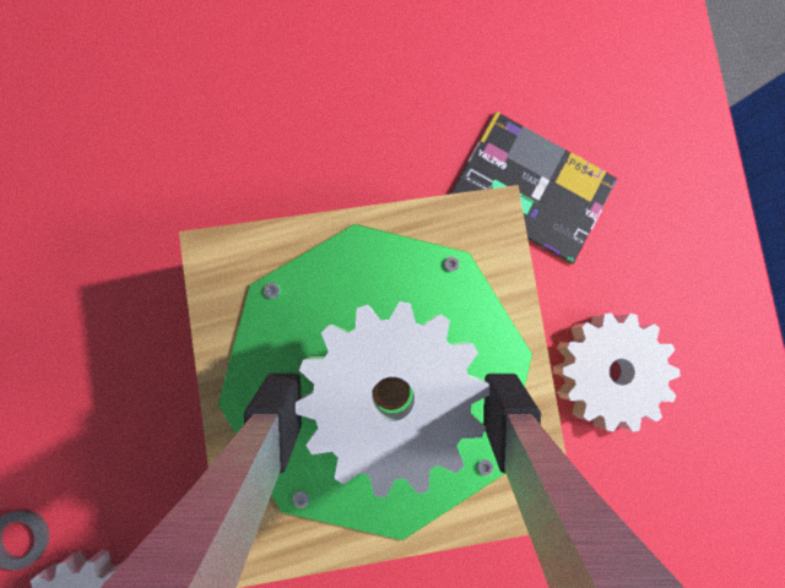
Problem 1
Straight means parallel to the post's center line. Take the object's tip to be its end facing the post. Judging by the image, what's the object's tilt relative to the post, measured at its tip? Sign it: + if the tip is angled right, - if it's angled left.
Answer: 3°
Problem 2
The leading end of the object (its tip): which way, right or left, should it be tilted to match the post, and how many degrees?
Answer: Left, 3°
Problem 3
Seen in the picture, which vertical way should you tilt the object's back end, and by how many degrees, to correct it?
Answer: Up, 3°
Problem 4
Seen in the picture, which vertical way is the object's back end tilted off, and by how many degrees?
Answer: Down, 3°
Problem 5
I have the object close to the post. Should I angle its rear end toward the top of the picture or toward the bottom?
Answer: Top
